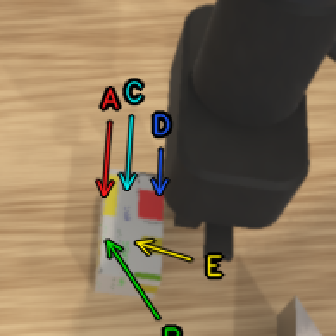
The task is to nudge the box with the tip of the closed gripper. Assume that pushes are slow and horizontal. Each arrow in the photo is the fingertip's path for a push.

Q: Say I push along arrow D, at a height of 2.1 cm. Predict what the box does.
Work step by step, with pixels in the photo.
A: The push goes from (160, 149) to (159, 193).
In the photo, it goes mostly down.
The center of mass is at (129, 232). Projected to the push's height, it's at (131, 226).
The push's line passes right of the center of mass.
Pushing down, right of the center of mass, turns it clockwise.
Answer: It slides, and turns clockwise by about 5° (seen from above).
